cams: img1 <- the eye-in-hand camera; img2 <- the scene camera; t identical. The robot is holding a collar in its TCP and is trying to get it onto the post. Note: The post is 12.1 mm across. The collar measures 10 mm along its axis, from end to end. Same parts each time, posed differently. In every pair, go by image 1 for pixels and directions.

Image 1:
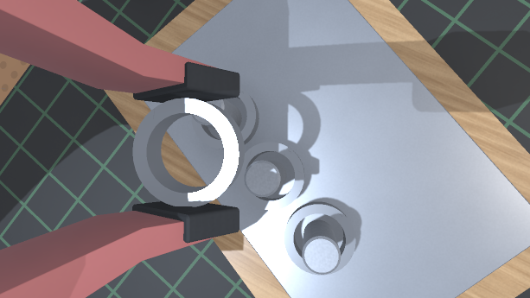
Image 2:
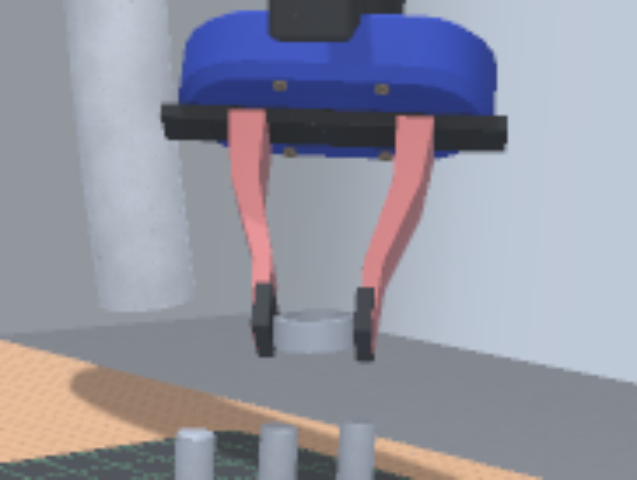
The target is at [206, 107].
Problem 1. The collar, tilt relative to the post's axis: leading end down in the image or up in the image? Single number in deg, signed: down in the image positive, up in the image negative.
-4.5

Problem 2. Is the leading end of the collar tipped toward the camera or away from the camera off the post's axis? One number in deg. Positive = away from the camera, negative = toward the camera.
+3.1
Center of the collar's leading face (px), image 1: [195, 150]
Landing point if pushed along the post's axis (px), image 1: [217, 152]
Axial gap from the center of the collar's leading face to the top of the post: 24 mm

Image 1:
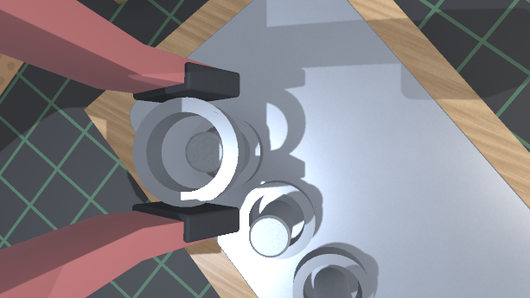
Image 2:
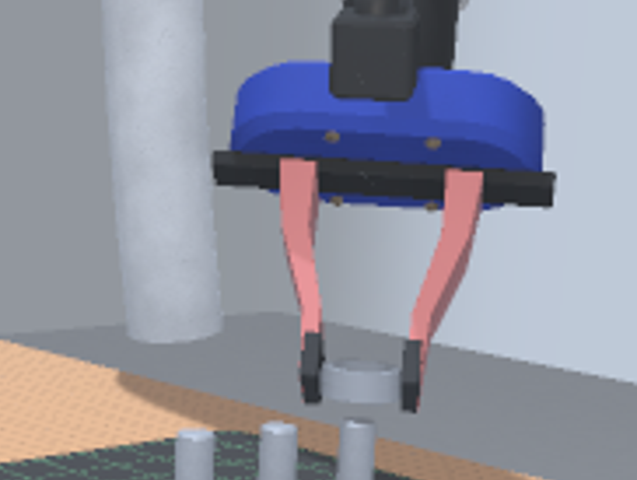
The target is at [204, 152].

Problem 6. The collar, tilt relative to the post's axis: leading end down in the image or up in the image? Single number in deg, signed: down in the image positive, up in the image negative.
0.0

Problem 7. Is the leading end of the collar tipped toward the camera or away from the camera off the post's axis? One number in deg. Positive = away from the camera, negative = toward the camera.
0.0
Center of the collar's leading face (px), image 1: [195, 152]
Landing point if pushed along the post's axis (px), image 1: [204, 152]
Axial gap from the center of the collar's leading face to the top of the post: 8 mm

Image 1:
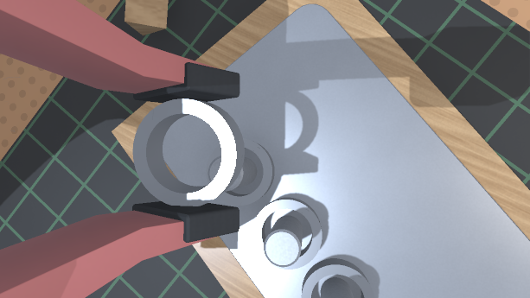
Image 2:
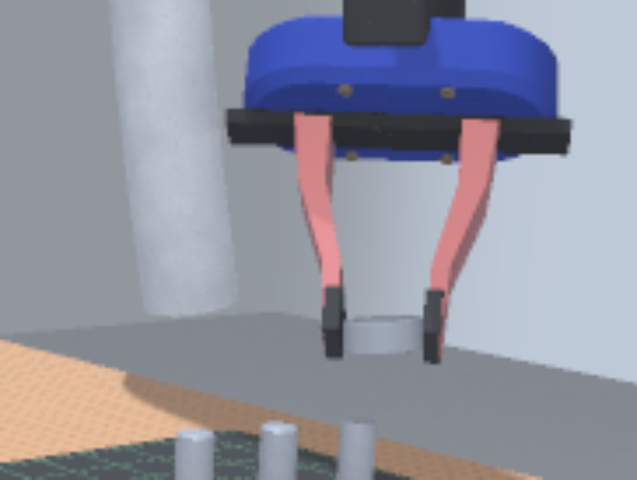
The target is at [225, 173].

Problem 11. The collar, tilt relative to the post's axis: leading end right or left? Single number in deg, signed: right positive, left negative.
+1.9

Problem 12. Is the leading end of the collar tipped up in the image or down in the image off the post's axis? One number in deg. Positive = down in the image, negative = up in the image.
-7.0
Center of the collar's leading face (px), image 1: [196, 150]
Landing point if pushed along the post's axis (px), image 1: [218, 153]
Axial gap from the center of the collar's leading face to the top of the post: 24 mm

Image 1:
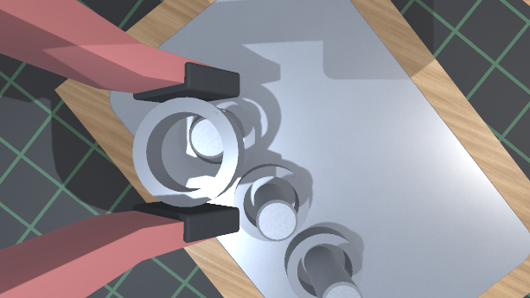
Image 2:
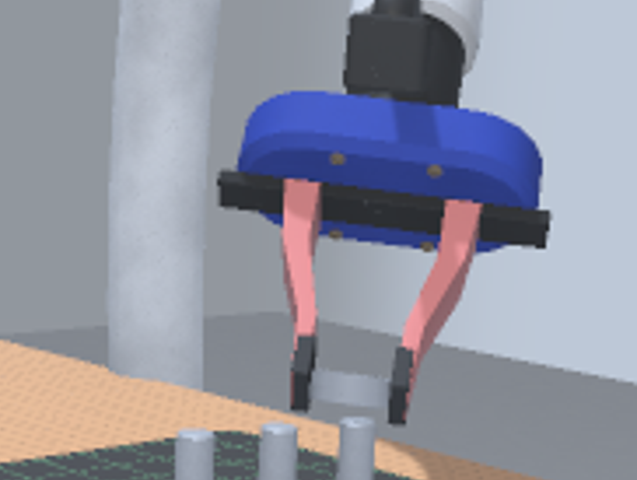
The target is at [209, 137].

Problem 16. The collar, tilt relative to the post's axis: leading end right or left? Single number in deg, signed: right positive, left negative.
+9.4

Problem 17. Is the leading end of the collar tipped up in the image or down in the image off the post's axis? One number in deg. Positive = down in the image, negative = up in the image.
+3.3
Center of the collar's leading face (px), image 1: [195, 152]
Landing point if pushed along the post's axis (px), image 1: [198, 151]
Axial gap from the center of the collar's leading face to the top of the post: 5 mm

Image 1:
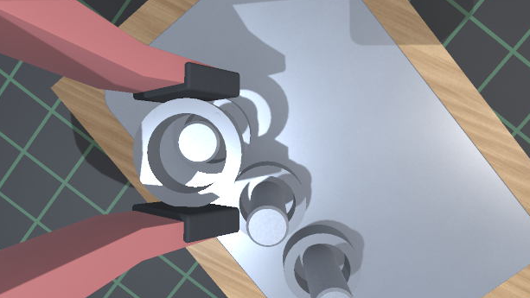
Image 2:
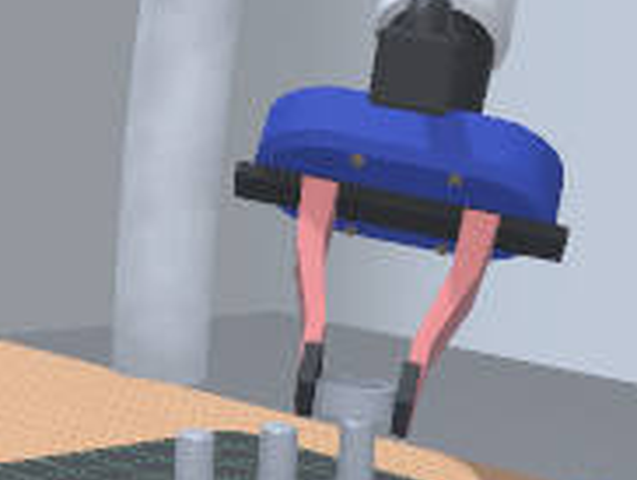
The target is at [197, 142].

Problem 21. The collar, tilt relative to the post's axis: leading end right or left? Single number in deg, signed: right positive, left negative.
+1.6

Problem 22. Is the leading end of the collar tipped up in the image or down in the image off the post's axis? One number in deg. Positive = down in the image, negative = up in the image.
+3.2
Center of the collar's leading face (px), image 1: [195, 150]
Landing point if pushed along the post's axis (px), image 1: [197, 149]
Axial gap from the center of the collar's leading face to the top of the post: 3 mm
